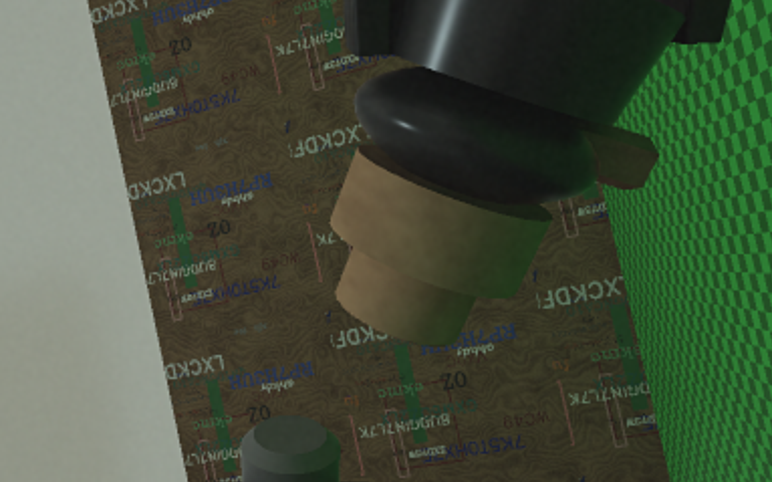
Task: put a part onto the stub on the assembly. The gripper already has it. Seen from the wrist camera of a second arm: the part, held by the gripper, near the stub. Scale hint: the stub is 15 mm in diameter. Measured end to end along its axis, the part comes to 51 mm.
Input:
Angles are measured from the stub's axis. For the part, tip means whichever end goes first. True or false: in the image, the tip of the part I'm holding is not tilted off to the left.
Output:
False
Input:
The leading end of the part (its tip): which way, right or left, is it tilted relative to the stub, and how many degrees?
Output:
Left, 19.1°
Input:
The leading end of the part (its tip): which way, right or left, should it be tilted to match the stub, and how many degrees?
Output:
Right, 19.1°
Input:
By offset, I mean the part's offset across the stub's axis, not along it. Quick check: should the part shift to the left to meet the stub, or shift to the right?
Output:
It should shift to the left.
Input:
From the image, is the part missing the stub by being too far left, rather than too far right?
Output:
No
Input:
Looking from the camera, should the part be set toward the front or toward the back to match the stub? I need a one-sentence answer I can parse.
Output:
It should be set toward the front.
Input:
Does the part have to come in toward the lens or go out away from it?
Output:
in
